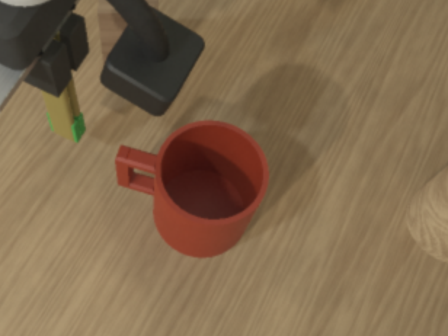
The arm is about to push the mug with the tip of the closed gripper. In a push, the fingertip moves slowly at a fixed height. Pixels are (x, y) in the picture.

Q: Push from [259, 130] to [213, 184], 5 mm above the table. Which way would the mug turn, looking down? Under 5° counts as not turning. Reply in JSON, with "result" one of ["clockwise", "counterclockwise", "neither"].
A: {"result": "neither"}
